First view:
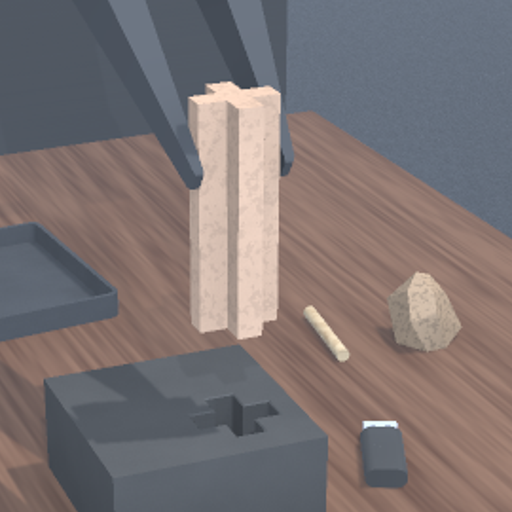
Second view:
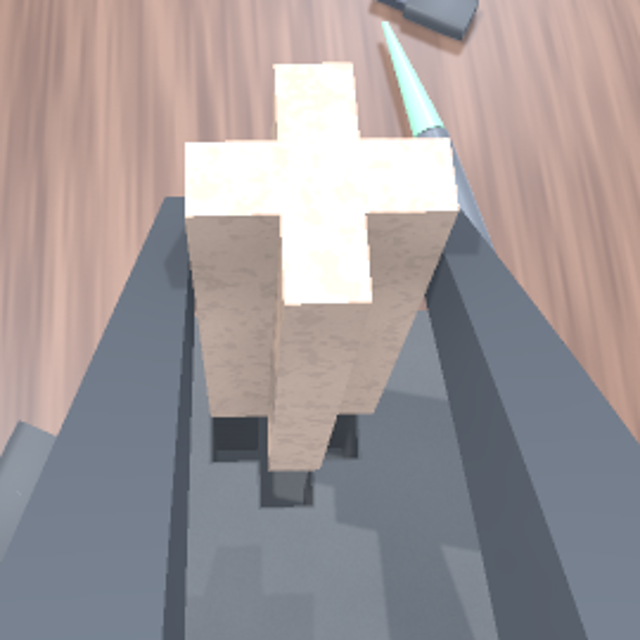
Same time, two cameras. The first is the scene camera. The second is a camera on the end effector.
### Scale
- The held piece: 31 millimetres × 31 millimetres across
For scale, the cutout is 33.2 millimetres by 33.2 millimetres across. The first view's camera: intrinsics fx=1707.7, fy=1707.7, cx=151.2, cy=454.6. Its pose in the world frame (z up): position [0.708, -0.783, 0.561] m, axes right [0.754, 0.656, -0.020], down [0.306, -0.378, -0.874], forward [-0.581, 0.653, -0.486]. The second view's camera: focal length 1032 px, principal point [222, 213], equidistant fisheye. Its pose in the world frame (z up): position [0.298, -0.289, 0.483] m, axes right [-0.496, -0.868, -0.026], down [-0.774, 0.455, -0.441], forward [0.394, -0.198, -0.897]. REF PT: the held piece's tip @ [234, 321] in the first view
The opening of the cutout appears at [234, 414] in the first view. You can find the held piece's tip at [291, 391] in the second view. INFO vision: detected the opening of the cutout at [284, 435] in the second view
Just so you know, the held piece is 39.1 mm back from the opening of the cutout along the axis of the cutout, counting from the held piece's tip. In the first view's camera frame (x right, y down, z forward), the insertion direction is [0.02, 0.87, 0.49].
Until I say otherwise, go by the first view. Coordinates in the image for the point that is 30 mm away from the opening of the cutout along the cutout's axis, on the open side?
[235, 344]
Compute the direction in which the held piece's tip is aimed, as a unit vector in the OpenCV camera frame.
[0.02, 0.87, 0.49]
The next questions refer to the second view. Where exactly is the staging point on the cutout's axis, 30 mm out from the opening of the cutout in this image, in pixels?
[289, 399]
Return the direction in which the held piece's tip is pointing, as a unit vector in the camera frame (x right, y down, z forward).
[0.02, 0.44, 0.90]
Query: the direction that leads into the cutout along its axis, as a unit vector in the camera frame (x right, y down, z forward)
[0.03, 0.44, 0.90]
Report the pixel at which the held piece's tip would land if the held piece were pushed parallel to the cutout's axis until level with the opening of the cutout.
[285, 439]
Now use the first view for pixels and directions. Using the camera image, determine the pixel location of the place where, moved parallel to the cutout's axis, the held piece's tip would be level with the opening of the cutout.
[233, 413]
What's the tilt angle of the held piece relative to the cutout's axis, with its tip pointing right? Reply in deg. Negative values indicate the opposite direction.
0
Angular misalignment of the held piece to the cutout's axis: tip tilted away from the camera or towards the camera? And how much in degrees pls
0 degrees
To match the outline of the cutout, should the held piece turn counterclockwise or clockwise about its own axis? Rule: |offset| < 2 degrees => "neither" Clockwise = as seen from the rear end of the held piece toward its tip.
neither
